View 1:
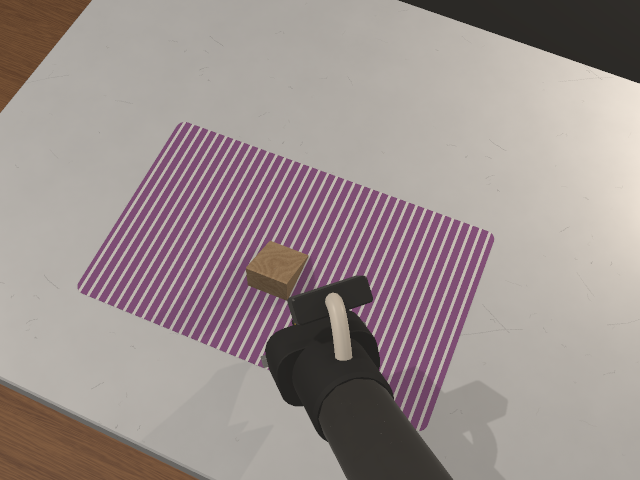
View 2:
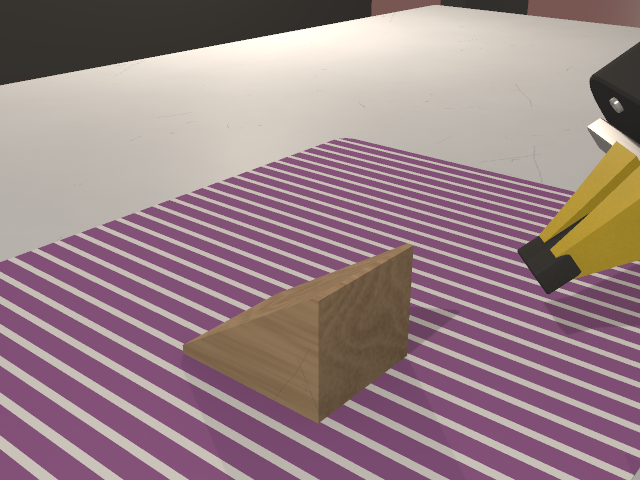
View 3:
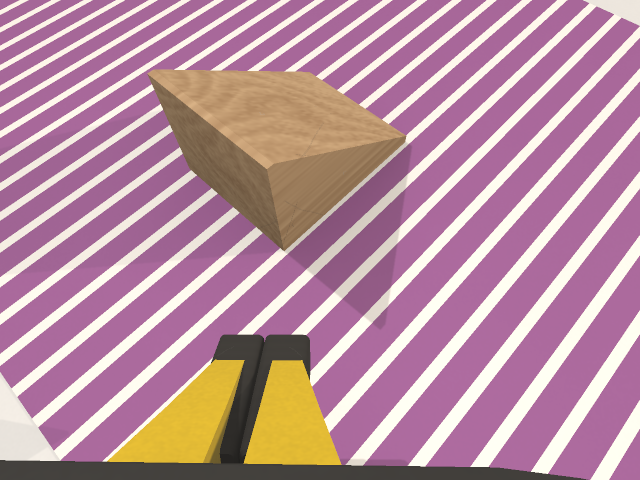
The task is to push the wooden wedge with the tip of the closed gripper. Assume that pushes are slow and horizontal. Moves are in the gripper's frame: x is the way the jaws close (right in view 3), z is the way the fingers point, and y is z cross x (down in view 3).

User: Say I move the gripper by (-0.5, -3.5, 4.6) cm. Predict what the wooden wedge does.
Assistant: It slides along with almost no turn.
